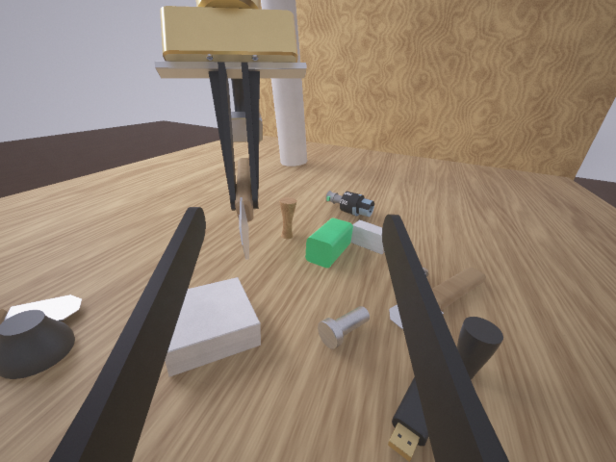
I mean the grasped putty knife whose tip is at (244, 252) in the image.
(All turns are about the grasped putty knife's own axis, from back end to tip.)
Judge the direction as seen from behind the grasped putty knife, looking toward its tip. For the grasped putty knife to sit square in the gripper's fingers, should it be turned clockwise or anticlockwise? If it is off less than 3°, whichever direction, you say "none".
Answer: Anticlockwise

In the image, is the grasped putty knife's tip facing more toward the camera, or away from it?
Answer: Toward

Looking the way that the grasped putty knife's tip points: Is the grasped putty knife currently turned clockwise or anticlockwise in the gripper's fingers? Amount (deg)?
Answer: 5° clockwise
